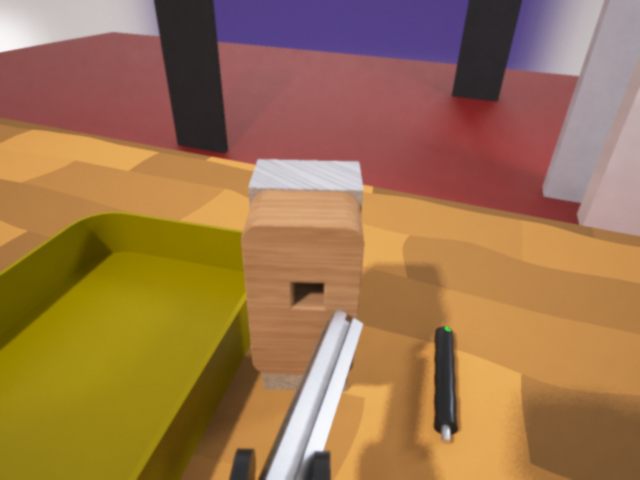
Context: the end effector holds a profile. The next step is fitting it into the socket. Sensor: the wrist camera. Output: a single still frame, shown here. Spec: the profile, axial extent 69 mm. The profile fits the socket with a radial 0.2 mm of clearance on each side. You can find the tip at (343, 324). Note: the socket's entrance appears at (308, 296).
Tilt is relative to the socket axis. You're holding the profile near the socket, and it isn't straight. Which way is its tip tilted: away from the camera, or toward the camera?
away
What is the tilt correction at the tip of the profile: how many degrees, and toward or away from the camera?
2° toward the camera
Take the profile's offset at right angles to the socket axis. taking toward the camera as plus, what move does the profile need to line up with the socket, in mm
+10 mm
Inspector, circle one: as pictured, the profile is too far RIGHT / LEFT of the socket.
Right
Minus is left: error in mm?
12 mm
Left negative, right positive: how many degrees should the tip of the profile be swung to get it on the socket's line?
-16°
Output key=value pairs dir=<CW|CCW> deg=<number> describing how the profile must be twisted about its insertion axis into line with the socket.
dir=CCW deg=25
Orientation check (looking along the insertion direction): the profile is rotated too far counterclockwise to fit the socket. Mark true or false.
False
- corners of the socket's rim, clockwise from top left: (292, 283), (324, 284), (323, 308), (292, 307)
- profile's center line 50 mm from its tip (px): (292, 458)
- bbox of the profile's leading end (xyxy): [324, 308, 363, 340]
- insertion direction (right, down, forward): [0.01, -0.55, 0.84]
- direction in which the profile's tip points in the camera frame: [0.29, -0.49, 0.82]
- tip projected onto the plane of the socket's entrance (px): (342, 318)
